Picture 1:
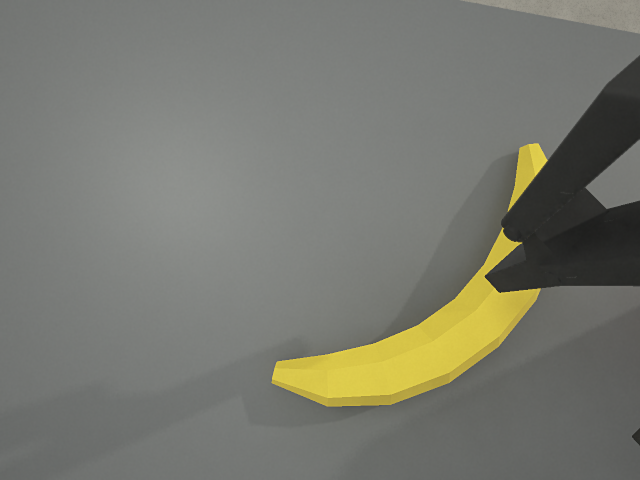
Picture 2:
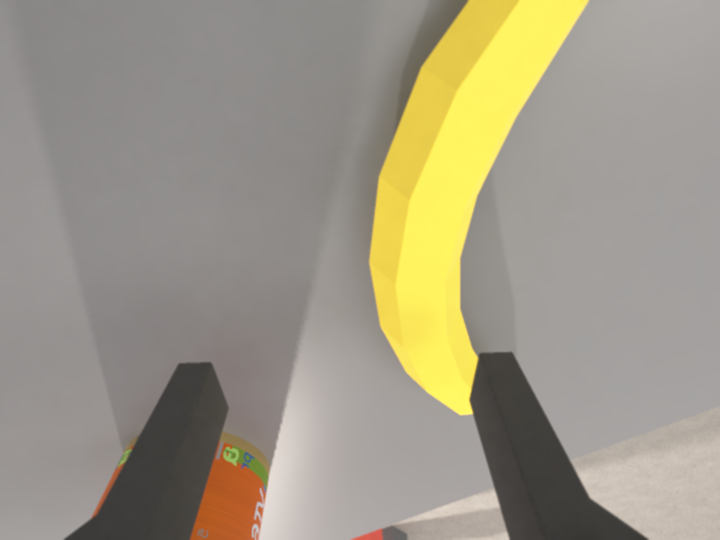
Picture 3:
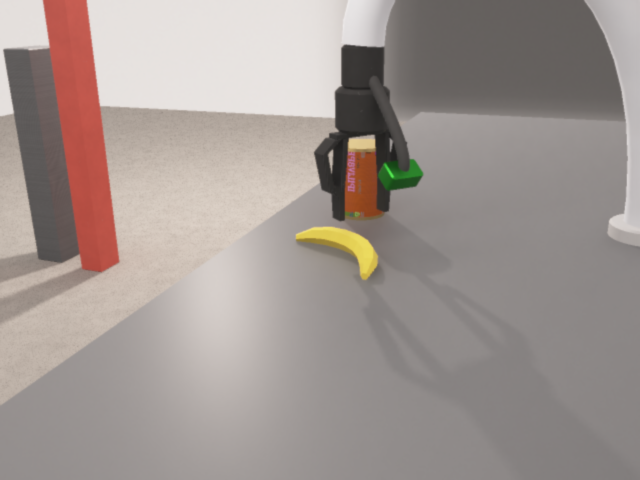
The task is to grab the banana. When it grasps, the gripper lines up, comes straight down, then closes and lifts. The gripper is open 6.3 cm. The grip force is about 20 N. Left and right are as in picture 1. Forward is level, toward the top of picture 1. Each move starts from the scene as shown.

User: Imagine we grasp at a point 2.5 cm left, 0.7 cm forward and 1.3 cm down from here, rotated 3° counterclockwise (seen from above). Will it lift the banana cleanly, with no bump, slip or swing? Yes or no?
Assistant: No

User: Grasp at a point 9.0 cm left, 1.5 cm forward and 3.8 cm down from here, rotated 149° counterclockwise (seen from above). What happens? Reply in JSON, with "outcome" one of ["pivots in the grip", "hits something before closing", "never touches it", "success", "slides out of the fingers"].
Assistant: {"outcome": "hits something before closing"}

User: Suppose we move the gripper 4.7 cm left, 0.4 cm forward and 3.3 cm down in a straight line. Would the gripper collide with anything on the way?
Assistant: No.

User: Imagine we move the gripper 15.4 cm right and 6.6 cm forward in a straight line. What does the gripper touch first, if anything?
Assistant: The can
